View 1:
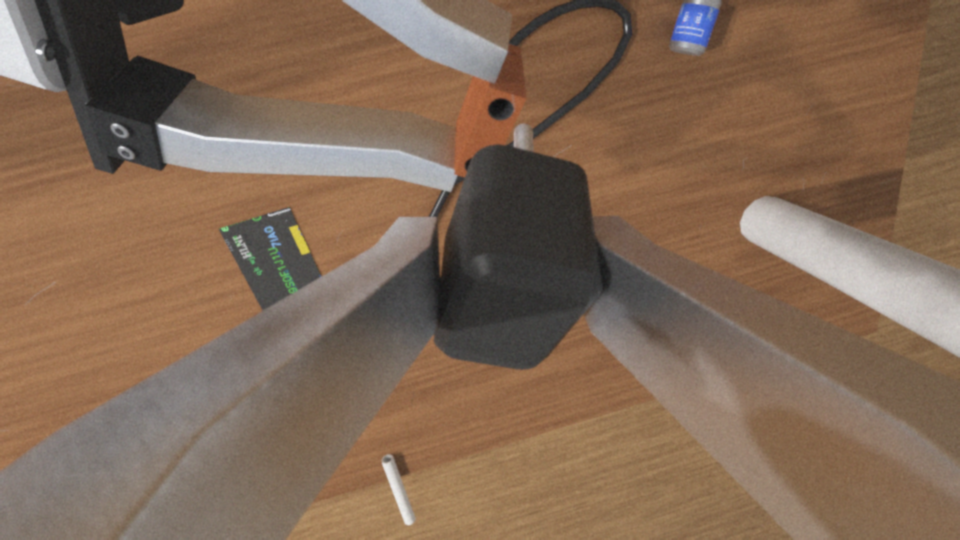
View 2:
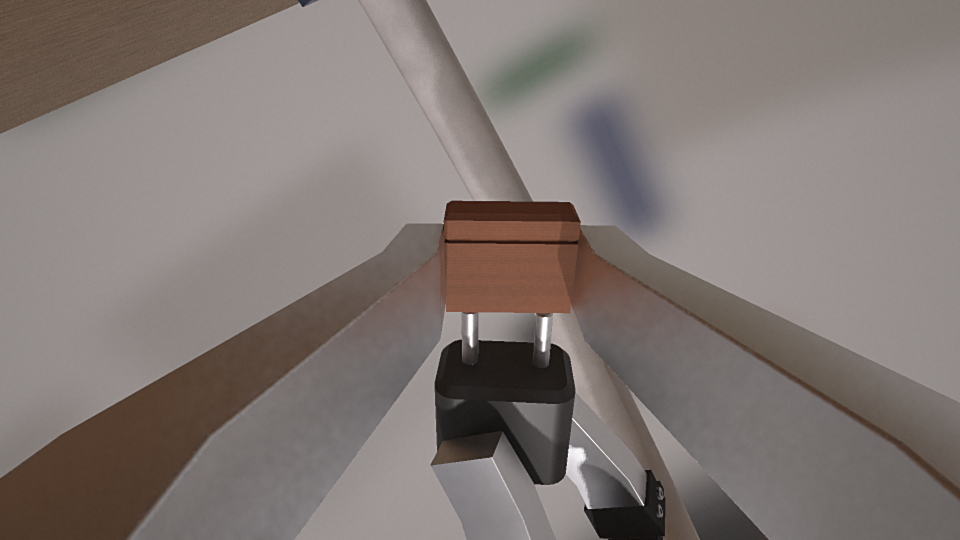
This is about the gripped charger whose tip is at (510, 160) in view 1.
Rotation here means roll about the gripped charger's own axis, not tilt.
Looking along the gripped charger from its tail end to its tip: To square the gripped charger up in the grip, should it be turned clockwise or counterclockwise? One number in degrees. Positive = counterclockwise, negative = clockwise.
15.7
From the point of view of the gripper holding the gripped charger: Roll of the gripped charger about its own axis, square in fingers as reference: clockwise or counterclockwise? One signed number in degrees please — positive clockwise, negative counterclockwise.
15.7
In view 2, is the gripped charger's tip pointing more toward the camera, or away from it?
Toward
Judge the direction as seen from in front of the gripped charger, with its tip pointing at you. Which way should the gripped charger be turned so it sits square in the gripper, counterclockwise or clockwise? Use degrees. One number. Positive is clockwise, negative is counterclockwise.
15.7
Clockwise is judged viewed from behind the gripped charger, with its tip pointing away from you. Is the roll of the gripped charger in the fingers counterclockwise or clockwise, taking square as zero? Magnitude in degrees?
Clockwise, 15.7 degrees
